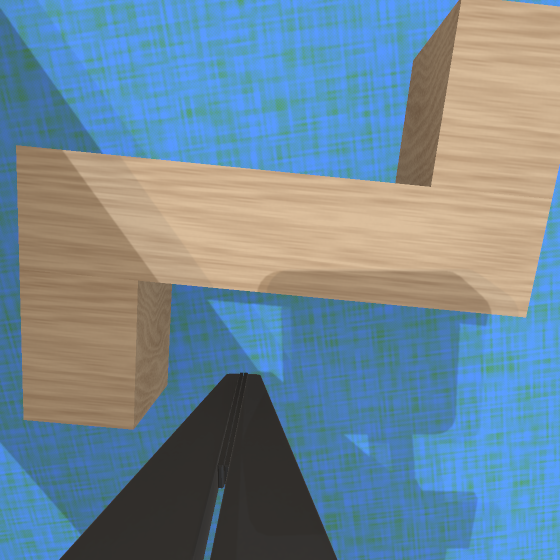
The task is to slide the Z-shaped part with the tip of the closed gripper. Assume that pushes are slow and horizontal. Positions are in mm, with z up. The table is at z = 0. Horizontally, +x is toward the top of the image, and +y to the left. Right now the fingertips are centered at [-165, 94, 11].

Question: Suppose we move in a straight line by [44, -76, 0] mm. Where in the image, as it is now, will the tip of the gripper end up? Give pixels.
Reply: [501, 237]

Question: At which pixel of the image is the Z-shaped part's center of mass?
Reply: [281, 234]

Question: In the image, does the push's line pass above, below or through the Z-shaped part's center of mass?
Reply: Below it

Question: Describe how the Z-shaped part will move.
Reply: It slides, and turns counterclockwise by about 10° (seen from above).
